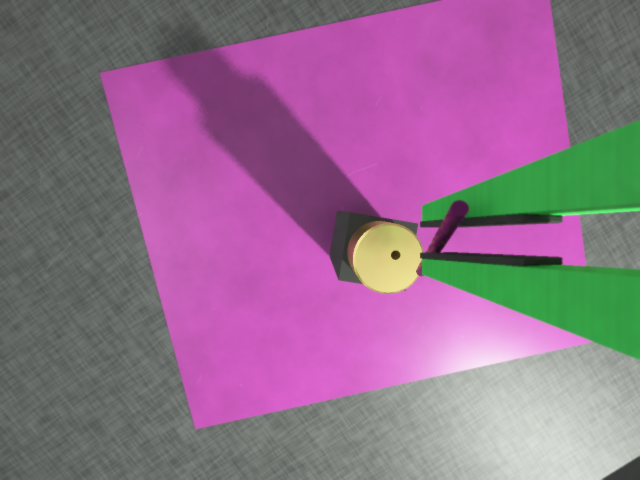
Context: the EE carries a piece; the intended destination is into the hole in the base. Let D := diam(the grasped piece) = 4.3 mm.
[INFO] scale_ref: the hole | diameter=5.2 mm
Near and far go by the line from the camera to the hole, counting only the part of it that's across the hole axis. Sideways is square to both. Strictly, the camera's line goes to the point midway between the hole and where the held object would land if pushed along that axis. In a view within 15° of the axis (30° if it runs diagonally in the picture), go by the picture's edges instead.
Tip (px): (421, 271)
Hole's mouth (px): (395, 255)
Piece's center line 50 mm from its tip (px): (444, 233)
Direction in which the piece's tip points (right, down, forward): [0.14, 0.31, 0.94]
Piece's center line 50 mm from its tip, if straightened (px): (478, 304)
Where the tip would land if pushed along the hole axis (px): (399, 259)
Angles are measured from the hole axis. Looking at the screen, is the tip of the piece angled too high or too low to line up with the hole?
Too low
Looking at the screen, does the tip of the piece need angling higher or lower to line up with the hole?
Higher
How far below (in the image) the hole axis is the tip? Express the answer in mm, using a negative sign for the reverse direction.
0.8
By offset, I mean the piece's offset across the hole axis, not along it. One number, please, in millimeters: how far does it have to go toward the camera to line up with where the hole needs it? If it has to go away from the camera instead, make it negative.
+3.1 mm
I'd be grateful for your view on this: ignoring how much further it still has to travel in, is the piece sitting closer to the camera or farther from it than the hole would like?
farther
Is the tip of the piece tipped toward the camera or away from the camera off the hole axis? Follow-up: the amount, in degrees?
Away, 20.9°
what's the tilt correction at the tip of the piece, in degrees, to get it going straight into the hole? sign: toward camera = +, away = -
+20.9°
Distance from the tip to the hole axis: 3.2 mm
